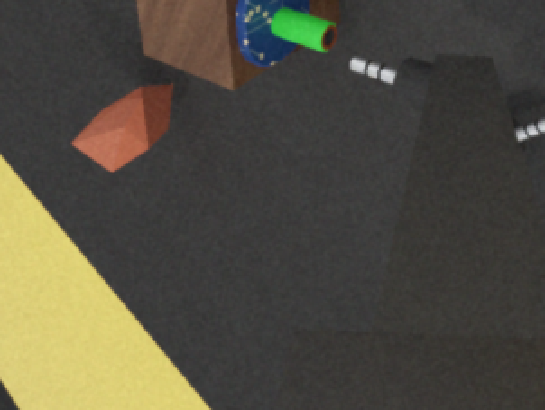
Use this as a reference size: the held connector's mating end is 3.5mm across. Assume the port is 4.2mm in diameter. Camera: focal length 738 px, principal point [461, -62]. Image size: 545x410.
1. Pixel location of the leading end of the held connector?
[353, 62]
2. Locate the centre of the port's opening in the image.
[329, 37]
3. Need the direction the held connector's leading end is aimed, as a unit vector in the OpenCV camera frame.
[-0.88, -0.21, 0.43]
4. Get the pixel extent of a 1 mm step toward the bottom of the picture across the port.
4.2
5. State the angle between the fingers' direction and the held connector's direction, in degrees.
61°
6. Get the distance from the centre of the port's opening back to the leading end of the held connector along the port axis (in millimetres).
11.8 mm
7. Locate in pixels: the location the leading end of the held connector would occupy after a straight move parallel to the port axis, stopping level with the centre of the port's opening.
[312, 48]
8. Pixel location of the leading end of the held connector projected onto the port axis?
[369, 50]
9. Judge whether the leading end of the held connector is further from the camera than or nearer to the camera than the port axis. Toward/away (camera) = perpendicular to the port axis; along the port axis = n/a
Nearer
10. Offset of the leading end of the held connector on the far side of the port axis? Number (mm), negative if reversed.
-5.0
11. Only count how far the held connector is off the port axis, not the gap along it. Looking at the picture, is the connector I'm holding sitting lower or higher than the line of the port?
lower
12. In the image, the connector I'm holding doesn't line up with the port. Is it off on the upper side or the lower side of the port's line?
lower
